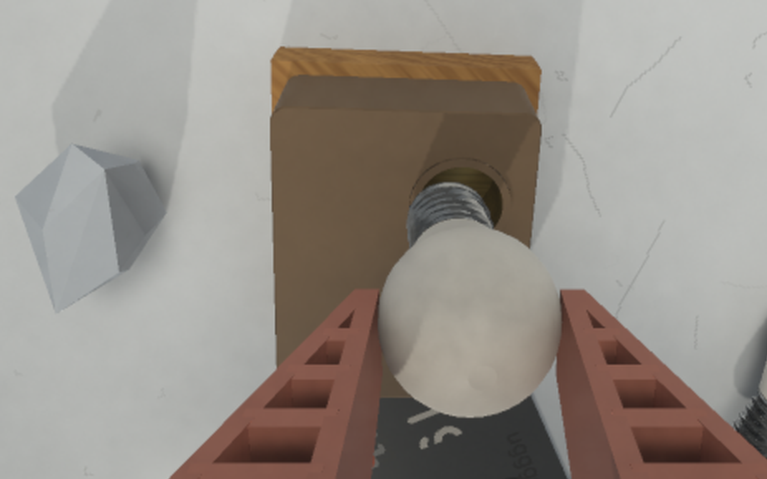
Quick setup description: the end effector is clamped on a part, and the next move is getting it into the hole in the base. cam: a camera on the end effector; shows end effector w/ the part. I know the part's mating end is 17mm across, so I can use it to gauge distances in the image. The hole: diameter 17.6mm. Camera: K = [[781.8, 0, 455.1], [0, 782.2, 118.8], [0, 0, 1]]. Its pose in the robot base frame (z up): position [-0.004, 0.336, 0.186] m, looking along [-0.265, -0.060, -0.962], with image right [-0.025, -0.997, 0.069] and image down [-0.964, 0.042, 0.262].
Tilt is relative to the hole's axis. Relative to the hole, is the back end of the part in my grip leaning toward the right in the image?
Yes

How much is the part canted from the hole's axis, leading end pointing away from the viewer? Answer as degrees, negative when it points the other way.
0

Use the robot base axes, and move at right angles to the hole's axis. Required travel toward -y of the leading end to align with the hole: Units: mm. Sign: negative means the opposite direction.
2.9

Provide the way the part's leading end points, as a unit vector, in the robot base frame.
[0.08, 0.04, -1.00]

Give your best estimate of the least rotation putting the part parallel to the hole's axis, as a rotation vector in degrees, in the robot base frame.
[-3, 0, 0]

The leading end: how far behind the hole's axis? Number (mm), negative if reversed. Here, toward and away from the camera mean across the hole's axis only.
0.8

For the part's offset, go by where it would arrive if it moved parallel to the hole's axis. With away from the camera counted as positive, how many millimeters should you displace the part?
-0.8 mm

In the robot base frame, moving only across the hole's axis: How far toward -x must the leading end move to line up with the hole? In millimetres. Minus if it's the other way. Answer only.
-1.1

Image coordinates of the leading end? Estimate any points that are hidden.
[447, 217]

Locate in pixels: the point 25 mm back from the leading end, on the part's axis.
[461, 283]

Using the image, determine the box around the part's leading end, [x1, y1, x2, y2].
[409, 183, 484, 250]

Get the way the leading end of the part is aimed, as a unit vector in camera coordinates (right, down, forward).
[-0.11, -0.34, 0.93]

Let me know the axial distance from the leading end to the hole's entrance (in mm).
2.6

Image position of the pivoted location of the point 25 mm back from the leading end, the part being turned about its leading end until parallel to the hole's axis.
[455, 283]

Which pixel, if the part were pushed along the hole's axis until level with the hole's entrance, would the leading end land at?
[446, 212]
